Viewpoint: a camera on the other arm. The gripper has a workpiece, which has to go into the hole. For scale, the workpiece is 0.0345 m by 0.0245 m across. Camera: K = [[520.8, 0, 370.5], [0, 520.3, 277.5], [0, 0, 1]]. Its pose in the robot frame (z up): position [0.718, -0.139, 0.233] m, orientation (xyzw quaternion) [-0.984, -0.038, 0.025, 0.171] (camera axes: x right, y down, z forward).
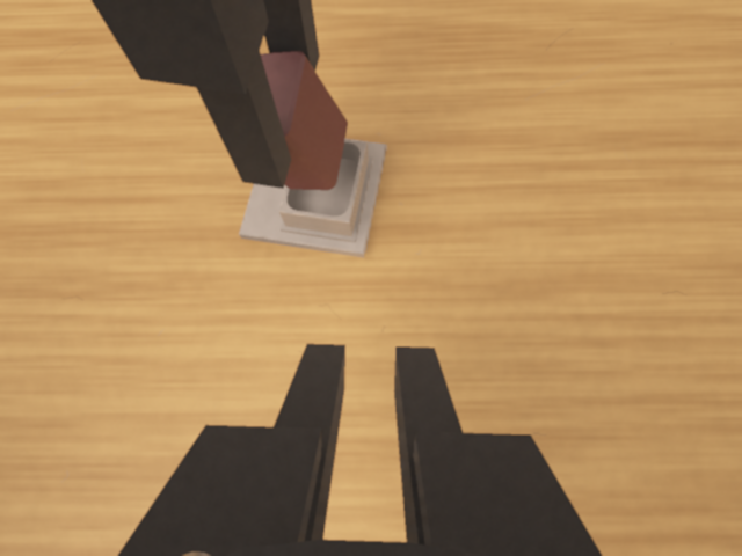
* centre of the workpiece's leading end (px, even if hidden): (317, 154)
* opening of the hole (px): (324, 175)
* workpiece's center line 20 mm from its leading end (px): (297, 131)
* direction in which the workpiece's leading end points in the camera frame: [0.30, 0.25, 0.92]
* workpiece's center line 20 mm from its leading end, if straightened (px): (310, 126)
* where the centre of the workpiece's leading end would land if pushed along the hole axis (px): (321, 171)
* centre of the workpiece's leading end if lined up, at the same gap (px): (320, 158)

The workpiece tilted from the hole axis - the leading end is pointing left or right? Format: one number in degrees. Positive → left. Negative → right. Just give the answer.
-16

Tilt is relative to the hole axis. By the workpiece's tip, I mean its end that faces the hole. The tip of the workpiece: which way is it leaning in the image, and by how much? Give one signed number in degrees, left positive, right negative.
-16°

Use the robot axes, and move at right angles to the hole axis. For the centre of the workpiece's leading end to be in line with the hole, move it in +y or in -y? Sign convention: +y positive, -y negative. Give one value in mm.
-2.1

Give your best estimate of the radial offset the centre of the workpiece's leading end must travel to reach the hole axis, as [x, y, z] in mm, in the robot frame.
[1.4, -2.1, 0.0]

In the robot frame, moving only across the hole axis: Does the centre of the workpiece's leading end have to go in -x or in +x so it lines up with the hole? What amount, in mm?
1.4 mm +x

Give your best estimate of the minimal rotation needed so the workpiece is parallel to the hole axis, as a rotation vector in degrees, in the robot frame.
[-6, 15, 0]

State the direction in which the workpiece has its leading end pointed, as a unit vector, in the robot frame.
[0.26, 0.10, -0.96]

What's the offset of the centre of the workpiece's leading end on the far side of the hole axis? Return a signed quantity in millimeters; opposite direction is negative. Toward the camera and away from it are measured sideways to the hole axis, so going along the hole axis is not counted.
2.4

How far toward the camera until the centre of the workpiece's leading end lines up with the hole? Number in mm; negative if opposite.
2.4
